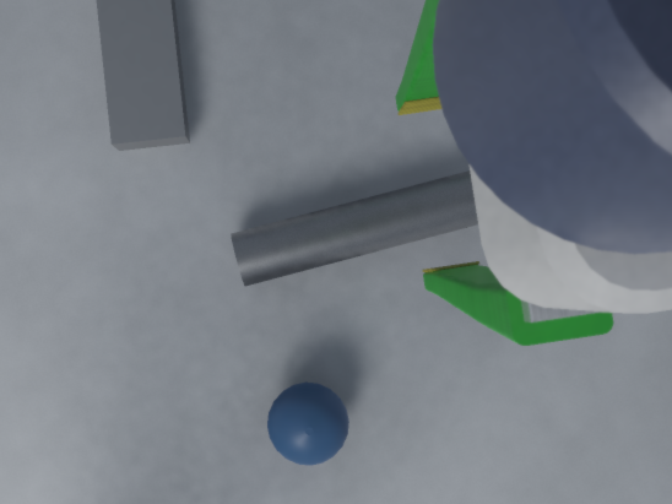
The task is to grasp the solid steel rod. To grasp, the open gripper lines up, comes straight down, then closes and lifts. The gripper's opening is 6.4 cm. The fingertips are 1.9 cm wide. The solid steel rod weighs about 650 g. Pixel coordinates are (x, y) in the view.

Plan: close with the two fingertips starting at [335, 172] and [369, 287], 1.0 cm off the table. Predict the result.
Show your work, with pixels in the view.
Way in: clear.
The fingers overlap it by 1.9 cm from their tips.
Width at the pads: 2.8 cm
Once gripped, the pads press on it head-on.
Weight: about 650 g
Center of mass: [358, 228], 0.3 cm horizontally from the middle of where it's gripped
The pads can hold that.
Answer: It's held firmly, and lifts cleanly.
